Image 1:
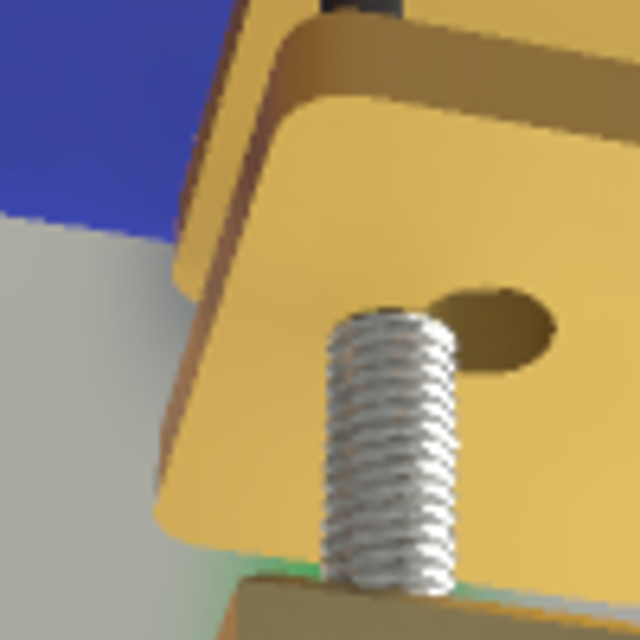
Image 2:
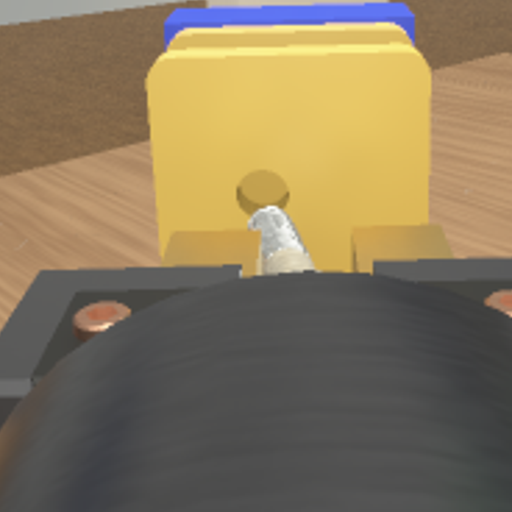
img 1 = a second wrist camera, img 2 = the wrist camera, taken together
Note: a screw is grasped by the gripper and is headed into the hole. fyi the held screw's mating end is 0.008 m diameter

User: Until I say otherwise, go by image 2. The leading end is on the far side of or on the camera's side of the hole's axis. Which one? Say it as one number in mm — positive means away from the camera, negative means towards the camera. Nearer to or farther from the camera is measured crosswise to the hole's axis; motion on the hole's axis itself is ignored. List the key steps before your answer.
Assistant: Image 2: leading end at (269, 228), hole at (262, 194)
Image 1: leading end at (392, 337), hole at (484, 332)
Let g be the gap along the axis, d the offset away from image 2's camera, and s the offset to the right in image 2
s ≈ 1.7 mm
In image 2 it looks 5.4 mm out along the axis: 0.35 g + 0.94 d - 0.02 s = 5.4
In image 1 it looks 0.0 mm out along the axis: 0.78 g - 0.28 d + 0.57 s = 0.0
Solving: g = 0.7 mm, d = 5.5 mm
Final answer: 5.5

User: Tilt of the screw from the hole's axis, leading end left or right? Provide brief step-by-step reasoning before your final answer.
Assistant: Leading end at (269, 228)
10 mm back along its center line: (279, 250)
If it were straight, that would be at (267, 252)
The difference has a component of 11.2 px right
At about 6.36 px/mm, that's 11.2 / 6.36 = 1.8 mm
Its tail end leans asin(1.8 / 10) = 10° that way, so its leading end points left
Final answer: Left

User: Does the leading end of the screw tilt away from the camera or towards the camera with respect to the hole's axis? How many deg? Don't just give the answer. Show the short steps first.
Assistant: Leading end at (269, 228)
10 mm back along its center line: (279, 250)
If it were straight, that would be at (267, 252)
The difference has a component of 2.2 px towards the camera
At about 5.84 px/mm, that's 2.2 / 5.84 = 0.4 mm
Its tail end leans asin(0.4 / 10) = 2° that way, so its leading end points away from the camera
Final answer: 2 degrees away

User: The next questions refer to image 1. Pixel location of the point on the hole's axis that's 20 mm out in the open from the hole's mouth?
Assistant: (501, 613)

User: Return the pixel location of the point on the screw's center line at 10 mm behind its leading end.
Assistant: (389, 486)

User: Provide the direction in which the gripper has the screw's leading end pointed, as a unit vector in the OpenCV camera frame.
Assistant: [0.03, -0.84, 0.54]

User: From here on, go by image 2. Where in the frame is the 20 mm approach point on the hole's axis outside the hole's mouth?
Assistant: (257, 242)

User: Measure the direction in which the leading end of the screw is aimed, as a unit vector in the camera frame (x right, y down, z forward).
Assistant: [-0.19, -0.28, 0.94]

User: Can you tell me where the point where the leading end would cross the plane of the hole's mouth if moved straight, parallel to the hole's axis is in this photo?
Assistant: (269, 226)

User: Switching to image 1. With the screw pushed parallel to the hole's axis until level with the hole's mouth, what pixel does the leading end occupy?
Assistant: (391, 327)

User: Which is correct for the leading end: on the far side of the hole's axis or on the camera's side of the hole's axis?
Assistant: Camera's side

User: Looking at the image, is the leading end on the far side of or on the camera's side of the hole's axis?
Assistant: Camera's side
